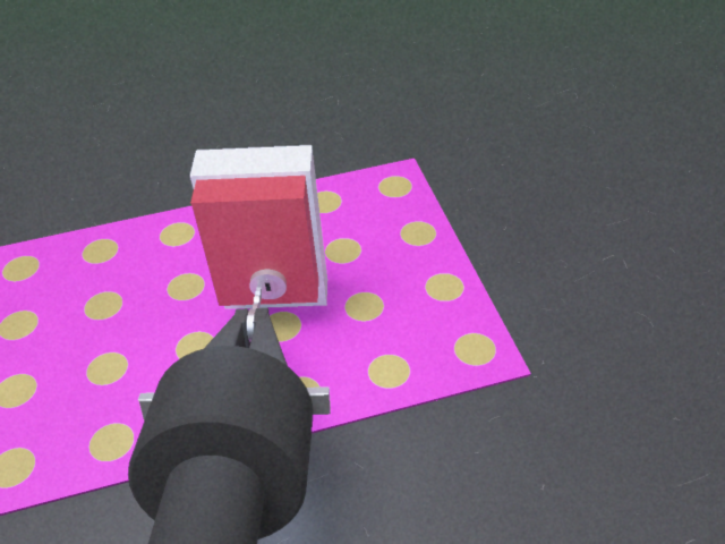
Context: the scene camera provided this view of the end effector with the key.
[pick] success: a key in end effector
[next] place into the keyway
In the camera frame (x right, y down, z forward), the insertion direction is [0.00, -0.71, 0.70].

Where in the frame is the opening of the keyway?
(267, 287)
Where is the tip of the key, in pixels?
(259, 288)
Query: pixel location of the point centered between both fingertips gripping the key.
(254, 322)
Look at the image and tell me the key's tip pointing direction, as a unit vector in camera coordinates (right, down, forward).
[0.04, -0.77, 0.64]
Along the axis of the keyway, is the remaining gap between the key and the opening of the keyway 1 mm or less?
Yes
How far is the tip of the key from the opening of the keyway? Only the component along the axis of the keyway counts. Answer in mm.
0.3 mm
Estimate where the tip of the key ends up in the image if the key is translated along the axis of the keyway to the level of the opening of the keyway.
(259, 287)
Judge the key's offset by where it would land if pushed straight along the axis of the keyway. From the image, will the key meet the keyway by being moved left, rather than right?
No
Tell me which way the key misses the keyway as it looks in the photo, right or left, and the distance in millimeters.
Left, 5.2 millimeters
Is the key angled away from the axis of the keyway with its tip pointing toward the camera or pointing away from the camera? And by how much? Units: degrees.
Toward, 5°
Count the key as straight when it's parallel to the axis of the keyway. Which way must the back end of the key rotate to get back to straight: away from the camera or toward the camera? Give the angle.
Toward the camera, 5°
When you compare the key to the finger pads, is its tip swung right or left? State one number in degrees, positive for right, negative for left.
3
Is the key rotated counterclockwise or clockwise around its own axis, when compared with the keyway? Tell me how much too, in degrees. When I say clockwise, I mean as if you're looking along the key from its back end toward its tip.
Can't tell exactly from this view: somewhere between 6° clockwise and 27° counterclockwise. A closer look or another angle would help.
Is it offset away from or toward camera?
Away
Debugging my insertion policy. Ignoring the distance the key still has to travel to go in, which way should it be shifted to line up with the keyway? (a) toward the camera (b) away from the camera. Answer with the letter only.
a
